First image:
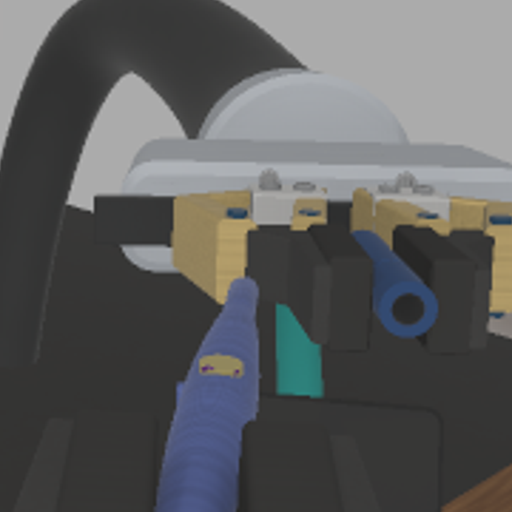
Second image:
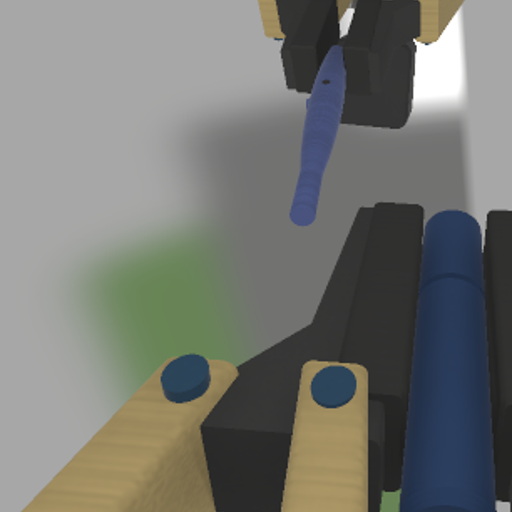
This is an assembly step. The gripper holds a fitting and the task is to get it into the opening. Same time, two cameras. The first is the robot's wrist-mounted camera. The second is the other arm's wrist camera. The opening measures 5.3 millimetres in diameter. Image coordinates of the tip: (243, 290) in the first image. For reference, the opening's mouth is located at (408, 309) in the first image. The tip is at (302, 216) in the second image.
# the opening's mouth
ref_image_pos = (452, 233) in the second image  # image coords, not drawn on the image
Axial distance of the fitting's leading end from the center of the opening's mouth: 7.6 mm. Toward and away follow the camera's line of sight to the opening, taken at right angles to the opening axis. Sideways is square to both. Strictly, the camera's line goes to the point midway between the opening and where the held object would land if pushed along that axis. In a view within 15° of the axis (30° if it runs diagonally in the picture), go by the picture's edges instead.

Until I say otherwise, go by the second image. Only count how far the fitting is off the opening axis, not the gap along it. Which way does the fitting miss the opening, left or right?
left

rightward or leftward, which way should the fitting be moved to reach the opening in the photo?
rightward

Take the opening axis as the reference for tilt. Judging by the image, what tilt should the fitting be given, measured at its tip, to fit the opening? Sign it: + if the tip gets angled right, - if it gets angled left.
-7°

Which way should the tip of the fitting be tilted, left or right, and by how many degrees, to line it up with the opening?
Left, 7 degrees

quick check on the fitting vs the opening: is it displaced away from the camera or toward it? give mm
away from the camera, 9.2 mm

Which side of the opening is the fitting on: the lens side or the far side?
the far side

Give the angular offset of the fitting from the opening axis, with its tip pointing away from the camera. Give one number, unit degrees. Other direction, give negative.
1
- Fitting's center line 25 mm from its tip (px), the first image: (232, 342)
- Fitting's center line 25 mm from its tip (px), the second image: (316, 146)
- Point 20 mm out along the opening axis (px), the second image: (453, 171)
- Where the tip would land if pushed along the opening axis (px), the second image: (291, 242)
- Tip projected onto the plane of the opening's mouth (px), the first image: (241, 279)
